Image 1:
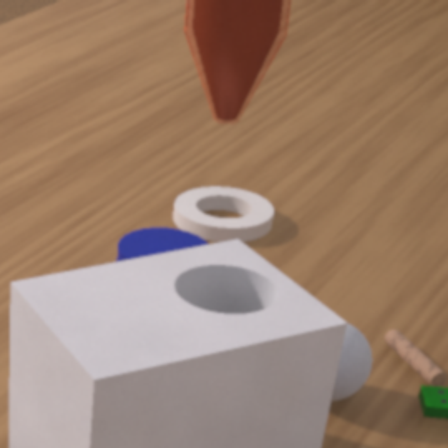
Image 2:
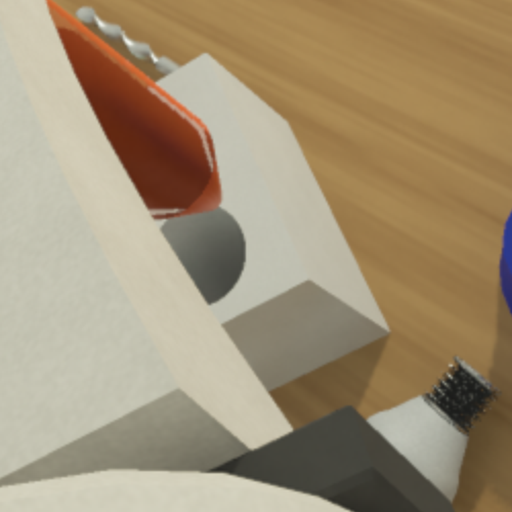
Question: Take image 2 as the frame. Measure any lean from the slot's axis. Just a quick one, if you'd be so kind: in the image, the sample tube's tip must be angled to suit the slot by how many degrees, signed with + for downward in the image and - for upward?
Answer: -2°
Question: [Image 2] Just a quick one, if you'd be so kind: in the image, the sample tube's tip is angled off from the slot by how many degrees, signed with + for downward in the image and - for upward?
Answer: +2°
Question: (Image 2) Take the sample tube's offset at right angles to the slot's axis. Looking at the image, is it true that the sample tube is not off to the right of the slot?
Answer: No
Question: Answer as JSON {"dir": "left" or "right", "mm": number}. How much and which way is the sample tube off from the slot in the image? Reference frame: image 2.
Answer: {"dir": "right", "mm": 23}
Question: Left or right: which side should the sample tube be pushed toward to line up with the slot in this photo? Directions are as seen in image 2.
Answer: left
